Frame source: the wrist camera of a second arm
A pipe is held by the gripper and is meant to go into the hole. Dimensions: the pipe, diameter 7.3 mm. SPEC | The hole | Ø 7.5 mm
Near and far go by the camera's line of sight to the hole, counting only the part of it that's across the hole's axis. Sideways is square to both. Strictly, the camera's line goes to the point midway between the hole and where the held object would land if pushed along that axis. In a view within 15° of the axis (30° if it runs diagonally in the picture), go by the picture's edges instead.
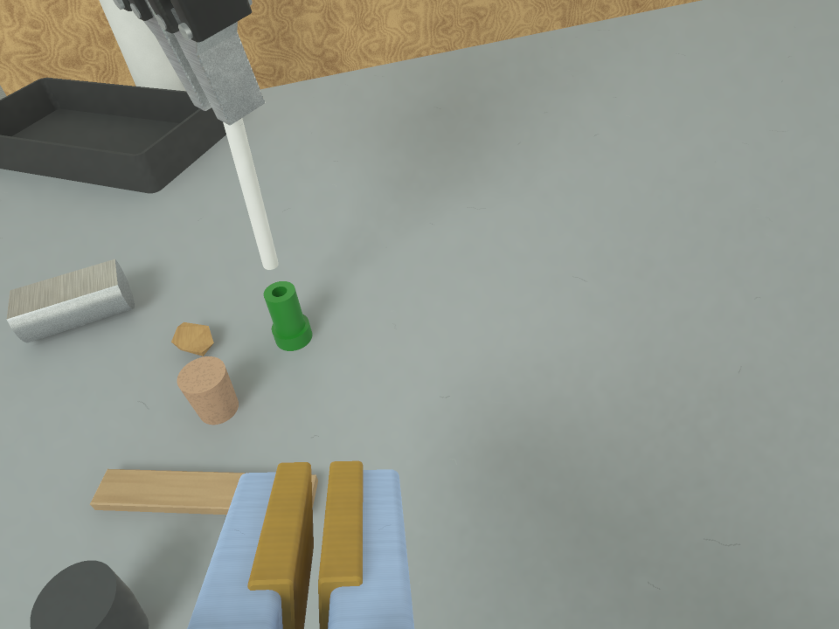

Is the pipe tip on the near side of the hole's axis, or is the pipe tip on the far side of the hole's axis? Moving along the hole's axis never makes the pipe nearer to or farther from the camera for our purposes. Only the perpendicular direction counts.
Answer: far side
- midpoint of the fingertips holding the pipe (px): [228, 103]

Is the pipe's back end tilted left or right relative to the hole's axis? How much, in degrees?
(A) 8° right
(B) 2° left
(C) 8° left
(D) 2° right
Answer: D

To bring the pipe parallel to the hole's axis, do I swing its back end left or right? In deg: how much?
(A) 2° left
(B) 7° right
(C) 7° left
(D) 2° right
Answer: A

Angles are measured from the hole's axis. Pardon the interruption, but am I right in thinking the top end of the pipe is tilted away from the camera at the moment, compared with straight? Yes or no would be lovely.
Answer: No

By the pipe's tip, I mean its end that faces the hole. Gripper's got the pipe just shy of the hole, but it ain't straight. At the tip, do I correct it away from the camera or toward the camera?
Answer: Toward
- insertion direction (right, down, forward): [0.07, 0.71, 0.70]
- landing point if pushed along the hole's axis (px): [276, 282]
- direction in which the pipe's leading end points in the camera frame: [0.00, 0.66, 0.75]
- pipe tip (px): [270, 264]
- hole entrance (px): [279, 291]
